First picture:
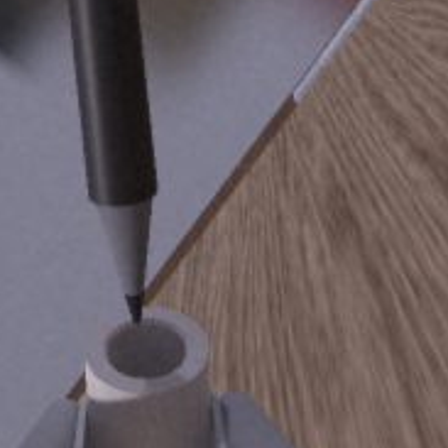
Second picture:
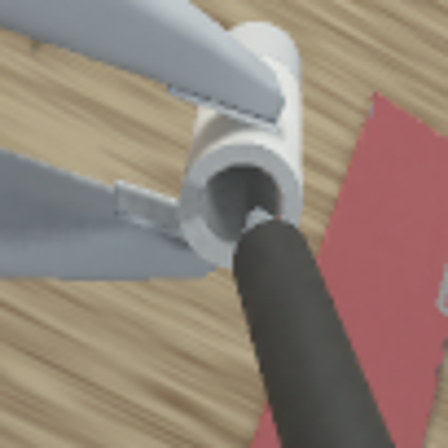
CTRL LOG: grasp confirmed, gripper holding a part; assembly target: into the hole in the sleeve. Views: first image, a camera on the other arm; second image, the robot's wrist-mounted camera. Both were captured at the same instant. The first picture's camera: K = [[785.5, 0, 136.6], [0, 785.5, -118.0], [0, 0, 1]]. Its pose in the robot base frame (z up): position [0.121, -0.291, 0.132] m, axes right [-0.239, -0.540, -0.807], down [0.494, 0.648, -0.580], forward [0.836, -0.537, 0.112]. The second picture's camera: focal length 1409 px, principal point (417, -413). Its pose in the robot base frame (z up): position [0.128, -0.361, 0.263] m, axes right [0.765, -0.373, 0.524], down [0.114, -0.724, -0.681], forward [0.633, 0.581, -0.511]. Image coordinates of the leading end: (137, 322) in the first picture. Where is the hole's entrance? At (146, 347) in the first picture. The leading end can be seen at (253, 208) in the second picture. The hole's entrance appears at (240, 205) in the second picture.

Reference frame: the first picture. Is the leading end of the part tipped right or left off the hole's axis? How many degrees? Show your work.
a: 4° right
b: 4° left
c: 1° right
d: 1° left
Leading end at (137, 322)
30 mm back along its center line: (111, 84)
If it were straight, that would be at (127, 93)
The difference has a component of 15.9 px left
At about 8.04 px/mm, that's 15.9 / 8.04 = 2.0 mm
Its tail end leans asin(2.0 / 30) = 4° that way, so its leading end points right
Final answer: a
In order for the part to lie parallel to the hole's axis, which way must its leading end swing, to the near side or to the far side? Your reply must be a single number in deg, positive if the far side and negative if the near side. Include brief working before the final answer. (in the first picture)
If it were straight, the part would be seen about 55° from end-on
It's seen about 63° from end-on
Its tail end leans 63 - 55 = 8° to the far side, so its leading end points to the near side
Final answer: 8
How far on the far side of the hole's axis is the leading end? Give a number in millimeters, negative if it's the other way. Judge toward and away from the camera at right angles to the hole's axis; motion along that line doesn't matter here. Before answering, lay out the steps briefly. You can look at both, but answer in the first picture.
The first picture: leading end at (137, 322), hole at (146, 347)
The second picture: leading end at (253, 208), hole at (240, 205)
Let g be the gap along the axis, d the offset away from the first picture's camera, and s the offset to the right in the first picture
s ≈ -1.1 mm
In the first picture it looks 2.6 mm out along the axis: 0.8 g + 0.6 d = 2.6
In the second picture it looks 1.6 mm across the axis (right is positive): 0.96 d - 0.29 s = 1.6
Solving: g = 2.2 mm, d = 1.3 mm
Final answer: 1.3
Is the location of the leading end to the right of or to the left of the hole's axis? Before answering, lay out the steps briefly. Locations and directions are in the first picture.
Leading end at (137, 322), hole at (146, 347)
Gap along the axis ≈ 2.3 mm
Pushed straight in, it lands at (138, 339)
Its miss has a component of 8.4 px left
Scale that way ≈ 7.98 px/mm
Offset = 8.4 / 7.98 = 1.1 mm
Final answer: Left
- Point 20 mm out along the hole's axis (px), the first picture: (140, 194)
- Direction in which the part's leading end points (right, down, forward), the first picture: [0.11, 0.99, -0.03]
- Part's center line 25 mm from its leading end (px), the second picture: (282, 292)
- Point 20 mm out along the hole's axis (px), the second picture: (233, 273)
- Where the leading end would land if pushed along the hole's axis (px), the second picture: (253, 201)
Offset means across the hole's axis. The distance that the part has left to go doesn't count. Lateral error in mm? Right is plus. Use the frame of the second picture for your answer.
1.6 mm
